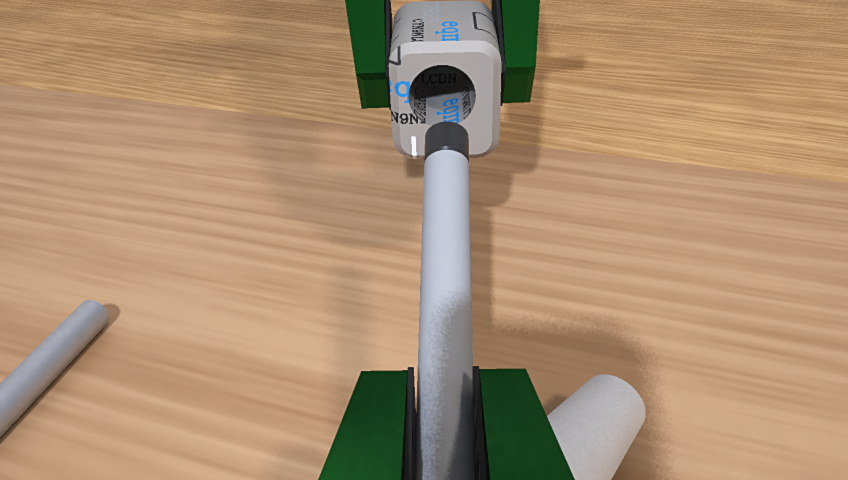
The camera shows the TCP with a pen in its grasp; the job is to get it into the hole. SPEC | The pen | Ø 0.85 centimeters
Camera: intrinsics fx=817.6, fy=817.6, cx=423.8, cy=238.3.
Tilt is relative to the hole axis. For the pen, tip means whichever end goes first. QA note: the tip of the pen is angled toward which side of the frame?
Right
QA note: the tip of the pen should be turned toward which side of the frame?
Left
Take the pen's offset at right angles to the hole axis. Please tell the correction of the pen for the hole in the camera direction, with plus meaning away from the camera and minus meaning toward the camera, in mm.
+1.6 mm
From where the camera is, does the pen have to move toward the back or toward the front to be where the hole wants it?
back
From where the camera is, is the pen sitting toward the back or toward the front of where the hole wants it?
front
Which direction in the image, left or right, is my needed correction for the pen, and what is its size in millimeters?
Left, 0.7 mm
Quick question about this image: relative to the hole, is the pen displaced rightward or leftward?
It's displaced rightward.
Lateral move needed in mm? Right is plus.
-0.7 mm
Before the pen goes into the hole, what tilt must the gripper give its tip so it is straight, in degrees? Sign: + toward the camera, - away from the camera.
-16.3°
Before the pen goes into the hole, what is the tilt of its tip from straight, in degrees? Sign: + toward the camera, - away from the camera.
+16.3°
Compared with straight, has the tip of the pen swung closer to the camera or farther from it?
closer
